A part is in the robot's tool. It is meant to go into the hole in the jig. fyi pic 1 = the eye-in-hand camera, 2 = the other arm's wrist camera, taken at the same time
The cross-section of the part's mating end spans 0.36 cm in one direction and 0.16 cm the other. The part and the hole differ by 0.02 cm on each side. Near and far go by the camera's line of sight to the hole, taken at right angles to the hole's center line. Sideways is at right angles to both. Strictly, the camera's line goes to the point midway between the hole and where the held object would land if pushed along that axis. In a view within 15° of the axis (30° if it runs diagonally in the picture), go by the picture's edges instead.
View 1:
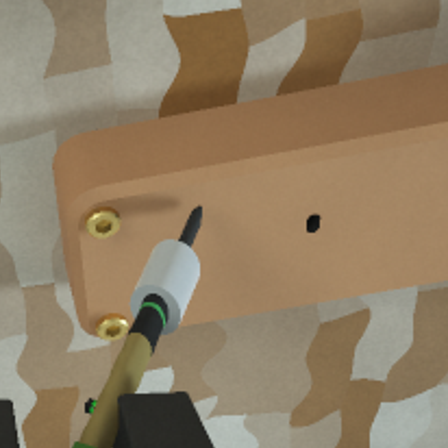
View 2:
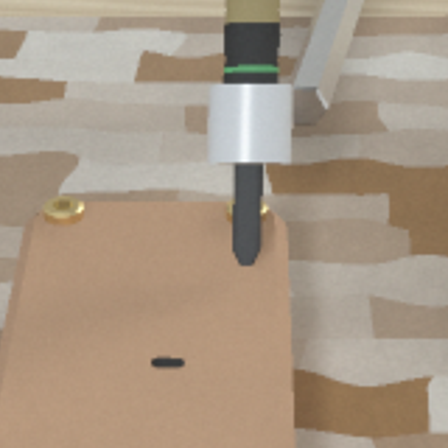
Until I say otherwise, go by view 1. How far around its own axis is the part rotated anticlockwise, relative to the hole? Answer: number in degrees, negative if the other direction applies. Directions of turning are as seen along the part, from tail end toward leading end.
-2
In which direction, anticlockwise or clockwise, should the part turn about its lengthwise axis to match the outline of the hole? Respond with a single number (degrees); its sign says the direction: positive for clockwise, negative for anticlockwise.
-2
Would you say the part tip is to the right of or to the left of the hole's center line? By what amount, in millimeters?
14.8 mm left
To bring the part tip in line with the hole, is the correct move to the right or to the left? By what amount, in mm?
14.8 mm right
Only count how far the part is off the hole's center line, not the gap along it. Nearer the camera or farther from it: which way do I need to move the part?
Farther from it.
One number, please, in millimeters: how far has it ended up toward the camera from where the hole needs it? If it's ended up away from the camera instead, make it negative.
+14.7 mm
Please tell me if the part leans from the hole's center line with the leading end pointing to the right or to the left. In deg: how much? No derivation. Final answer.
29° right
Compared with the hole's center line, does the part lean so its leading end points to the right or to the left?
right
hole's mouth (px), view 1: [313, 223]
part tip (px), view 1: [199, 209]
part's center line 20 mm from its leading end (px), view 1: [160, 298]
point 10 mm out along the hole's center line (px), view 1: [334, 265]
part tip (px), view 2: [246, 265]
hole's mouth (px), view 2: [167, 362]
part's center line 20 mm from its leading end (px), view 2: [250, 105]
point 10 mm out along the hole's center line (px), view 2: [167, 292]
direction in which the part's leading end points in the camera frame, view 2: [0.00, 0.99, 0.13]
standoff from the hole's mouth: 1.8 mm
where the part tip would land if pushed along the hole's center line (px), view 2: [245, 277]
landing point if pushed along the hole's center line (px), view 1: [197, 202]
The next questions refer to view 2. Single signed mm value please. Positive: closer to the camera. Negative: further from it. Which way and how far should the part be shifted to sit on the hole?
18.7
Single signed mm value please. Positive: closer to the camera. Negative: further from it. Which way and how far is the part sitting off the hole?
-18.7
